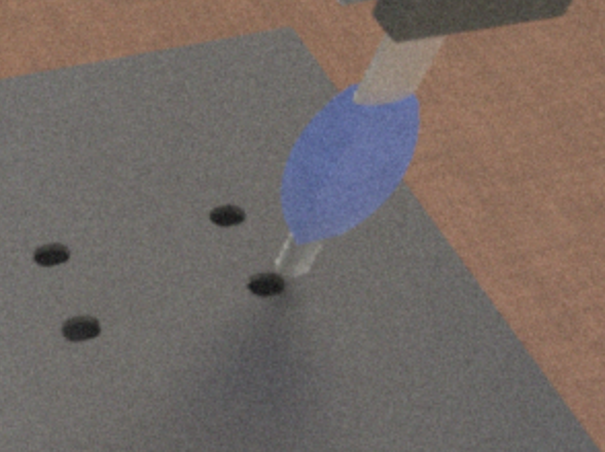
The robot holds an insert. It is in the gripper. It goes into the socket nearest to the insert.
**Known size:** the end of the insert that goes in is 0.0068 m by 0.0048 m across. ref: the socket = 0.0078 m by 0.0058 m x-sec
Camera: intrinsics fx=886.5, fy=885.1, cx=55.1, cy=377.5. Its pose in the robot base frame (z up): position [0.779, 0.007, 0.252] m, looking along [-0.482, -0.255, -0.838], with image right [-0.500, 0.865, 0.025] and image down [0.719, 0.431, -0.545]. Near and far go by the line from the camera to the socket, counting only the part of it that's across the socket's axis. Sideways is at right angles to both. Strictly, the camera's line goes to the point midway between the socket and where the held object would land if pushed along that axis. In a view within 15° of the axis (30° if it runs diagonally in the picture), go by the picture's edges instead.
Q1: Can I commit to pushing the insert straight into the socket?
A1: No. Swing the insert's tail end 4° to the left and 7° away from the viewer, pivoting on its tip. Shift the insert 3 mm to the left and 3 mm toward the viewer. Then guide it straight in.

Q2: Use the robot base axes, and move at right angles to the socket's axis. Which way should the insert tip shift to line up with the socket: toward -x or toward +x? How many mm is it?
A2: 3 mm +x

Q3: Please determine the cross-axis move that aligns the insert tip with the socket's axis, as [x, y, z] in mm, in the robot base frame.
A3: [3.3, -3.1, 0.0]

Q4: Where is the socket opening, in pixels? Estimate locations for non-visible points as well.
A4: (266,284)

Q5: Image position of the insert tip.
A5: (291,266)

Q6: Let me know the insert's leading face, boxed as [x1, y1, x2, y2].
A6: [274, 254, 308, 277]

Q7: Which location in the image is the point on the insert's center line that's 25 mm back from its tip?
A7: (334,186)

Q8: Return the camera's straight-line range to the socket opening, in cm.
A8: 18.0 cm

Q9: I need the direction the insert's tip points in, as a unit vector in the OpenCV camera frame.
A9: [-0.05, 0.42, 0.90]

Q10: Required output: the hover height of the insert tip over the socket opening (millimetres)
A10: 4

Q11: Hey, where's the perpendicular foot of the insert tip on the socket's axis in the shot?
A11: (270,271)

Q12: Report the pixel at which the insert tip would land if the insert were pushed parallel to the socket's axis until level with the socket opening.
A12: (286,279)

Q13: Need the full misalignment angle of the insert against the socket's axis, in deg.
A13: 8
